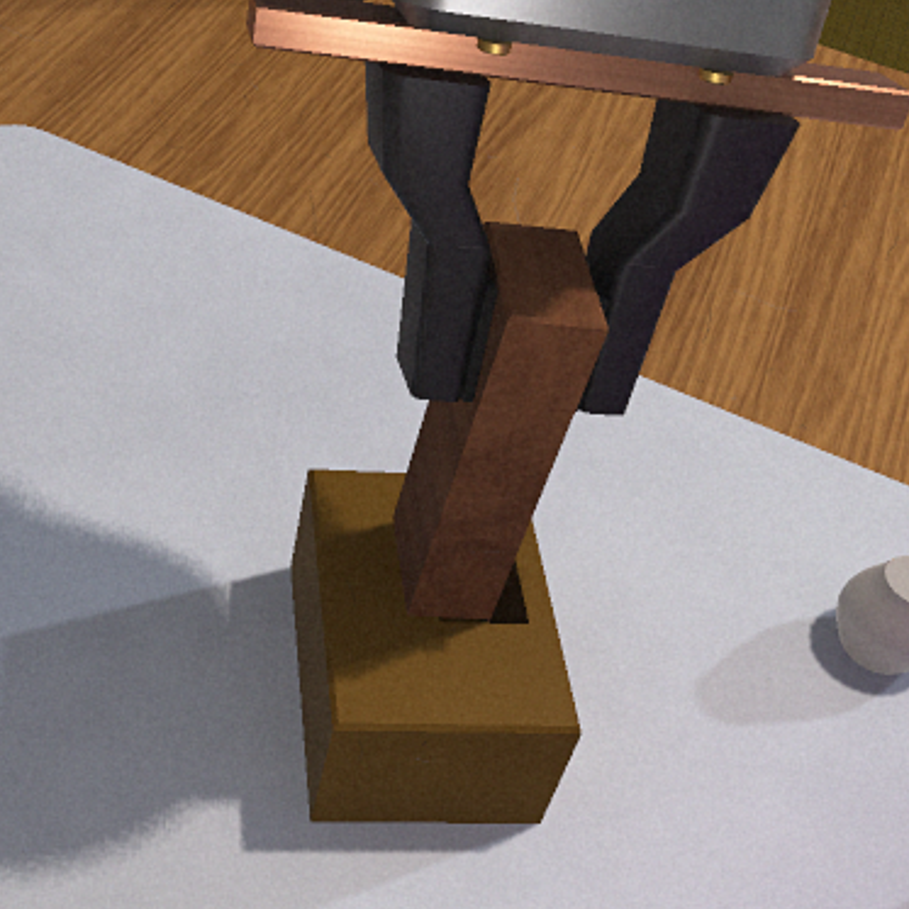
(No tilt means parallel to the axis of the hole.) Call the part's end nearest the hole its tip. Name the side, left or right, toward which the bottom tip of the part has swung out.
left
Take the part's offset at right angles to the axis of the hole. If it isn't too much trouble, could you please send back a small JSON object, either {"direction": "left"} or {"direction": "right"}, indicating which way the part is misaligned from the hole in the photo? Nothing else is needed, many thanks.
{"direction": "left"}
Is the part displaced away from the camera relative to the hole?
No
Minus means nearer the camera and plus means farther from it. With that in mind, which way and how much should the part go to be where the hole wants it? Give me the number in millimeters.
+3 mm
